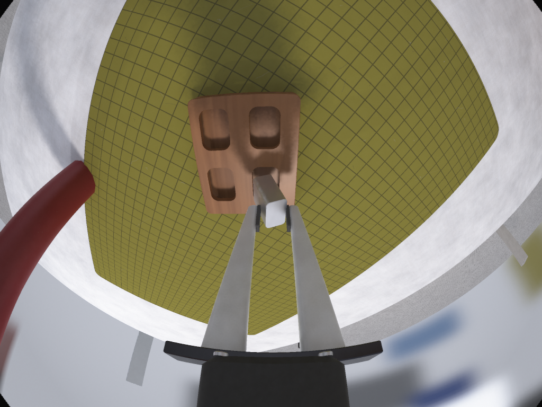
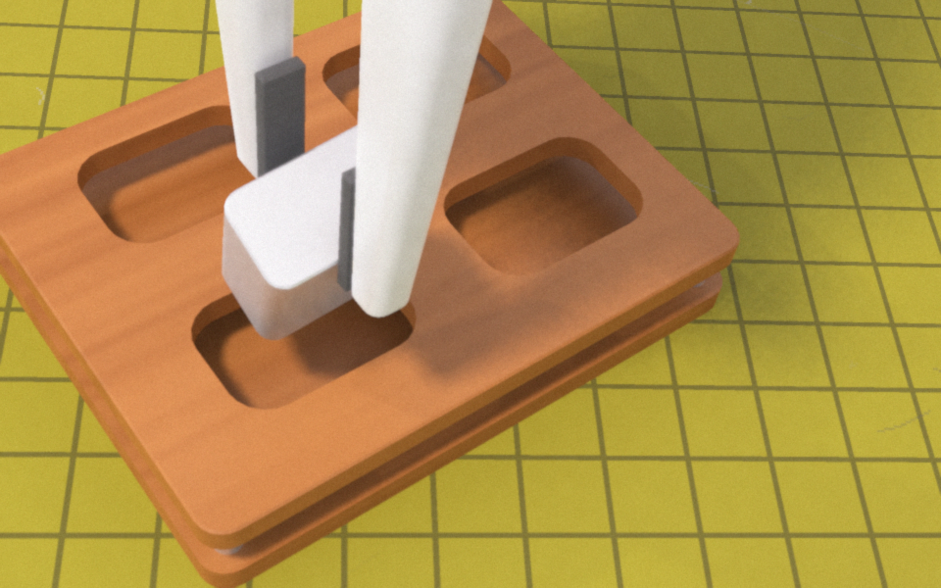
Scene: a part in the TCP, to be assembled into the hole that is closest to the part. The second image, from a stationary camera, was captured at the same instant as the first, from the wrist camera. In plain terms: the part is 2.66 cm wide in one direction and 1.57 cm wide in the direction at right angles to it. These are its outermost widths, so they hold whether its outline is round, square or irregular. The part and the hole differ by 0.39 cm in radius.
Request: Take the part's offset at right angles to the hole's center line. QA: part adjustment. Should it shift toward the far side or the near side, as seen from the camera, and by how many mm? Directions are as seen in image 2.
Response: Near side, 4 mm
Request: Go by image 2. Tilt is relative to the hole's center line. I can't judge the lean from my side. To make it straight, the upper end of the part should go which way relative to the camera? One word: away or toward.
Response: away
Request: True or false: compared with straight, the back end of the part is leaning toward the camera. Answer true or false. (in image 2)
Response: true
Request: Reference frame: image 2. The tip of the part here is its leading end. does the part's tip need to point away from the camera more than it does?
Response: no
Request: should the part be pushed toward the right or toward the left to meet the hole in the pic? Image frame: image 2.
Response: toward the left
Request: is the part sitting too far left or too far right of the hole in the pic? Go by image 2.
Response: too far right
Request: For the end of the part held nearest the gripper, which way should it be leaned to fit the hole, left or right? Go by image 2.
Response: left
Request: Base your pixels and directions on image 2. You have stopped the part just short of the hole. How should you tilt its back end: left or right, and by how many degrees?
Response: Left, 4°
